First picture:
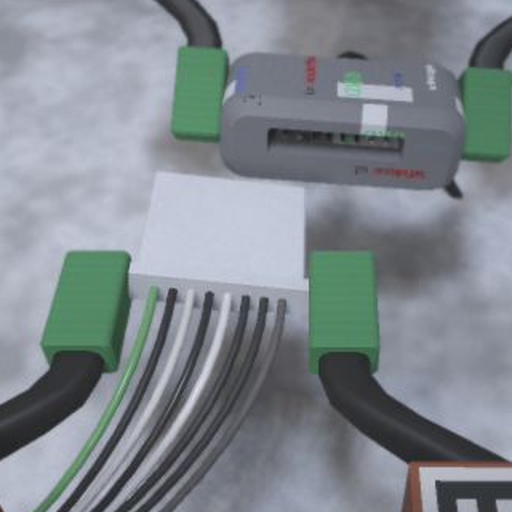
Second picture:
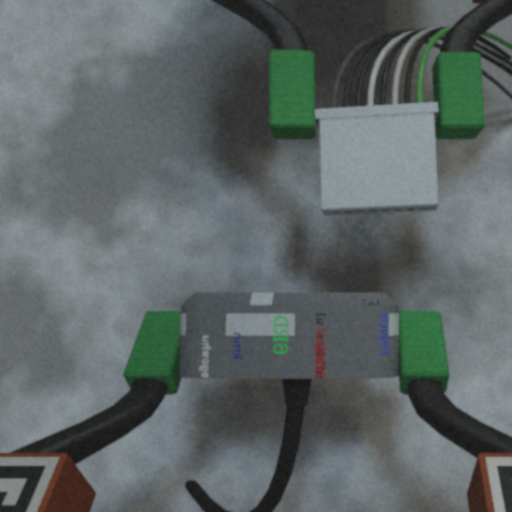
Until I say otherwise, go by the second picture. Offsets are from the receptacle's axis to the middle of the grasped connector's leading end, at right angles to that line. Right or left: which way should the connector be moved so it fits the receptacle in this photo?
left
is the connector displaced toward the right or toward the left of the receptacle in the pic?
toward the right
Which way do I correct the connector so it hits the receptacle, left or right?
left
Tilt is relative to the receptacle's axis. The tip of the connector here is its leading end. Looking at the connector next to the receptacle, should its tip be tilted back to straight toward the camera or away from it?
Its tip should be tilted back away from the camera.
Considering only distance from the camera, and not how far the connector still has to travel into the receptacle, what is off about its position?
It is too close to the camera
